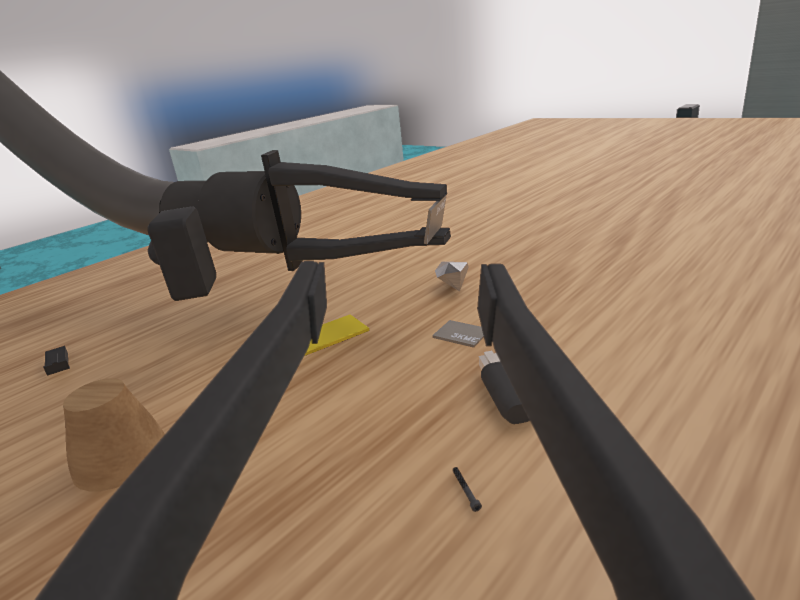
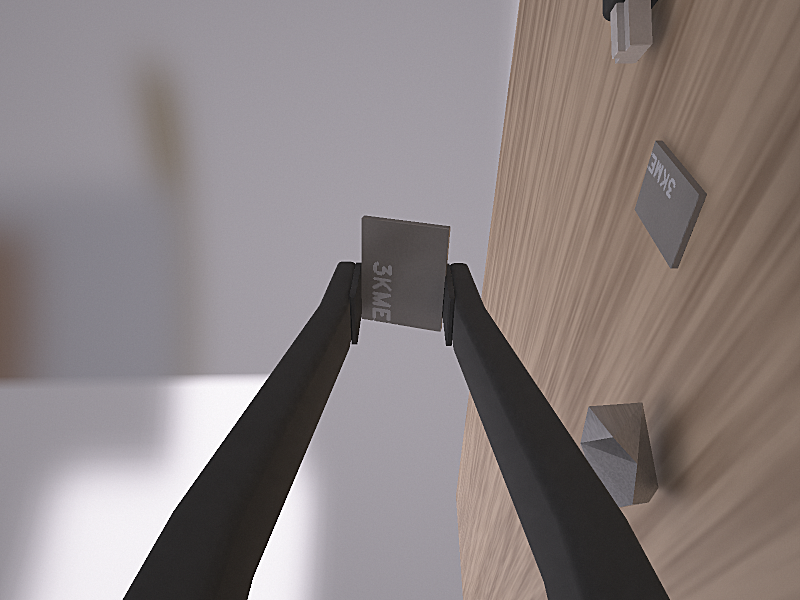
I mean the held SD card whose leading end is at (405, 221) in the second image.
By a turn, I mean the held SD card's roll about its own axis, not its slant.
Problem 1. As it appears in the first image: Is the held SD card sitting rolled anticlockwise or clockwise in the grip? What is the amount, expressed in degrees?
Clockwise, 13.9°
